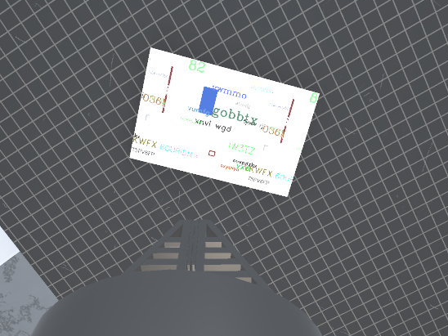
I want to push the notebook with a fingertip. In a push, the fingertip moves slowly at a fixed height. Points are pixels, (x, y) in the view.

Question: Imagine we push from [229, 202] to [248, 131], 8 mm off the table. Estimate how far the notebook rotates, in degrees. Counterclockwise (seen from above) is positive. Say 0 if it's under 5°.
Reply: 24
